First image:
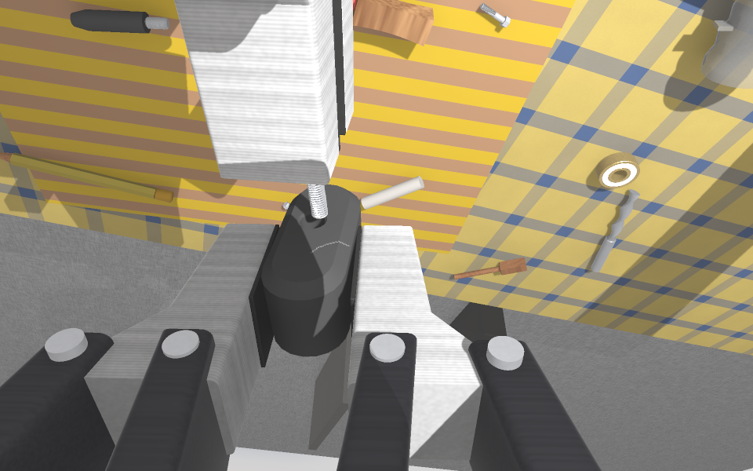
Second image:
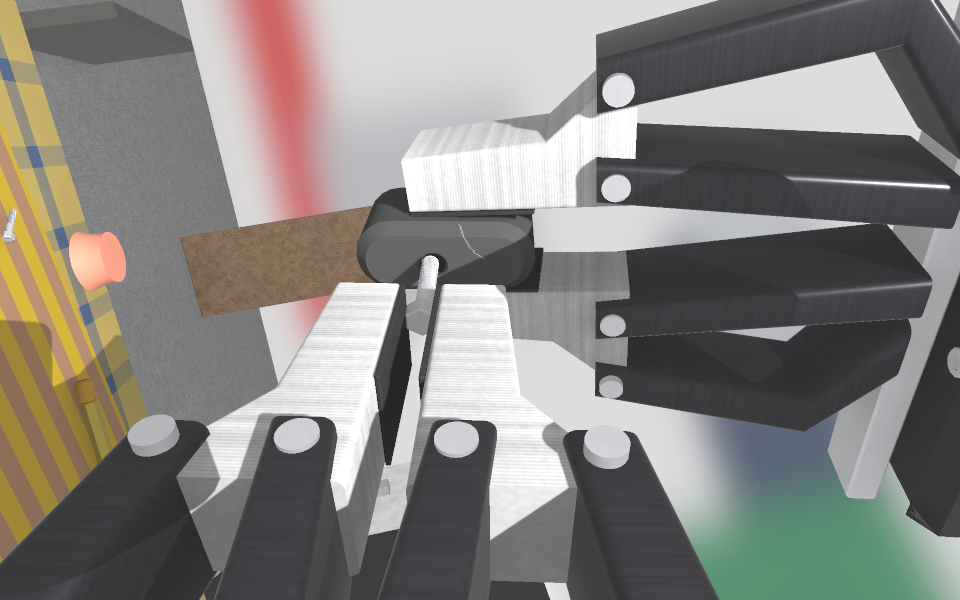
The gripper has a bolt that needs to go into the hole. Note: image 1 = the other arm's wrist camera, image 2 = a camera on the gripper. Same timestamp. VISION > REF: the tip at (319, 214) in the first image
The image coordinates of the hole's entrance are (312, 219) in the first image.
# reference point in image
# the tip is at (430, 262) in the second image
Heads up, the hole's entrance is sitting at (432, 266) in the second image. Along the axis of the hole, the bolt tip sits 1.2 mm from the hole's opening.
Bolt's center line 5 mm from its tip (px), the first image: (316, 191)
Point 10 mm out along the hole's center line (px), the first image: (306, 172)
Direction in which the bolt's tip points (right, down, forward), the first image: [0.05, 0.77, 0.64]
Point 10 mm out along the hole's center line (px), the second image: (426, 297)
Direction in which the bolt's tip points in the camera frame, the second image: [0.02, -0.59, 0.81]
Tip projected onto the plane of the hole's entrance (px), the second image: (431, 258)
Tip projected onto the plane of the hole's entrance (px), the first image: (320, 219)
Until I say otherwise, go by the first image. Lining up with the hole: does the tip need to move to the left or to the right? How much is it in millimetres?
Left, 1 mm
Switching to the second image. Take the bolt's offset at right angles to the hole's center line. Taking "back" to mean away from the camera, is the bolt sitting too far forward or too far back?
too far forward
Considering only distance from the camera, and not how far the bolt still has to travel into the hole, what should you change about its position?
Move it farther from the camera
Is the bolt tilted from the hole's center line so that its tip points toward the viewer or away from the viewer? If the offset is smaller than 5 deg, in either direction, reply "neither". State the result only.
neither
